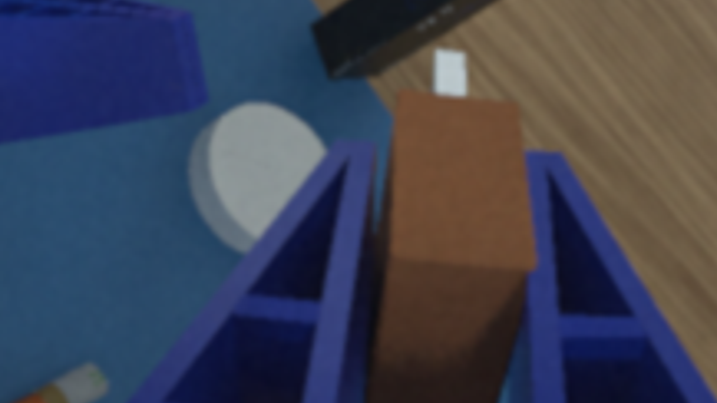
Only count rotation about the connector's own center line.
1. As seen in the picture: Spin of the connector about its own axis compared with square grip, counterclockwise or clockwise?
clockwise
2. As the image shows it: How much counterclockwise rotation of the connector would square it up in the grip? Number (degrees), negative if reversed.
+6
